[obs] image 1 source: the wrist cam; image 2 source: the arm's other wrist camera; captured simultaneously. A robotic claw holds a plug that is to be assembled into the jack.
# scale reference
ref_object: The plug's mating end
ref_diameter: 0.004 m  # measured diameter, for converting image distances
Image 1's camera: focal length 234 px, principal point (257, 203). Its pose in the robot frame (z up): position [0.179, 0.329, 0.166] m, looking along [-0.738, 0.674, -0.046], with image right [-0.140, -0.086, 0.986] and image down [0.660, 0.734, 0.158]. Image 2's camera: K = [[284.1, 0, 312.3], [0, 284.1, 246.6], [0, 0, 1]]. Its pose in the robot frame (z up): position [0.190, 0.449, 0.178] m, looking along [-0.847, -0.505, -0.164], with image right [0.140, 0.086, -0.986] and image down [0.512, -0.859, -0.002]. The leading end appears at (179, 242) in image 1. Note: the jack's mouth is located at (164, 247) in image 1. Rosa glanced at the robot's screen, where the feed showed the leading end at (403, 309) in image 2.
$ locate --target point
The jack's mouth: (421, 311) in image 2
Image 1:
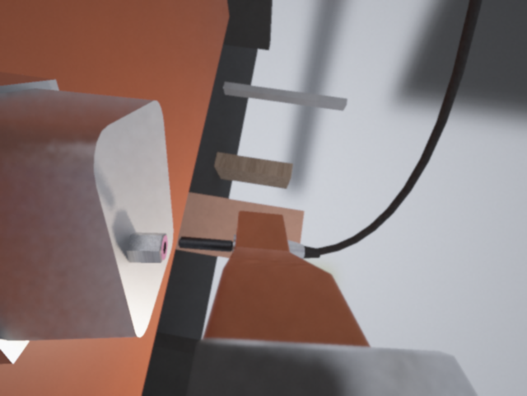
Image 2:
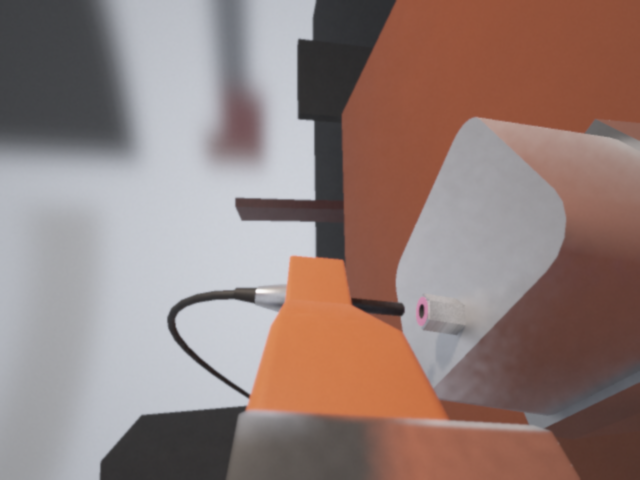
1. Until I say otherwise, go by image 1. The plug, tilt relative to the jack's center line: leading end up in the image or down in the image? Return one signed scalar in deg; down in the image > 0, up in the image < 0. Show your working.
Leading end at (179, 242)
30 mm back along its center line: (267, 249)
If it were straight, that would be at (267, 243)
The difference has a component of 5.3 px down in the image
At about 2.91 px/mm, that's 5.3 / 2.91 = 1.8 mm
Its tail end leans asin(1.8 / 30) = 3° that way, so its leading end points up in the image
=> -3
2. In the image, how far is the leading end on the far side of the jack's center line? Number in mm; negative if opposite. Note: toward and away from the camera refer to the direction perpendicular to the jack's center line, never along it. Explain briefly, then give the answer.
Image 1: leading end at (179, 242), jack at (164, 247)
Image 2: leading end at (403, 309), jack at (421, 311)
Let g be the gap along the axis, d the offset away from image 1's camera, and s the offset downward in image 1
s ≈ -1.9 mm
In image 1 it looks 4.4 mm out along the axis: 0.98 g + 0.22 d = 4.4
In image 2 it looks 0.4 mm across the axis (down is positive): -1.0 d + 0.05 s = 0.4
Solving: g = 4.6 mm, d = -0.5 mm
=> -0.5
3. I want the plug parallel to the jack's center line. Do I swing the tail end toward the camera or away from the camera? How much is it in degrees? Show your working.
If it were straight, the plug would be seen about 80° from end-on
It's seen about 77° from end-on
Its tail end leans 80 - 77 = 3° toward the camera, so its leading end points away from the camera
=> 3 degrees away
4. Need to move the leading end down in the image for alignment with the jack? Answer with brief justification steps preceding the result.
Leading end at (179, 242), jack at (164, 247)
Gap along the axis ≈ 4.6 mm
Pushed straight in, it lands at (164, 241)
Its miss has a component of 5.9 px up in the image
Scale that way ≈ 3.06 px/mm
Offset = 5.9 / 3.06 = 1.9 mm
=> Yes
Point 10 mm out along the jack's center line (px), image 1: (195, 248)
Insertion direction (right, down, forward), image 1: [-0.99, -0.04, -0.14]
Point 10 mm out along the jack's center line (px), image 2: (386, 306)
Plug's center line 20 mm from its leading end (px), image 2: (335, 303)
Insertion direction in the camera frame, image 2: [0.99, 0.15, 0.00]
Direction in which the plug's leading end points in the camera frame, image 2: [0.99, 0.11, 0.07]
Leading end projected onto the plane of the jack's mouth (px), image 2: (418, 312)
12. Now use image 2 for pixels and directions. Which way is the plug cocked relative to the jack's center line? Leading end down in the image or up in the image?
Up
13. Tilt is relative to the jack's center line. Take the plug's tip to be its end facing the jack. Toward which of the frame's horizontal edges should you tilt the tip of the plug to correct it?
Toward the bottom edge
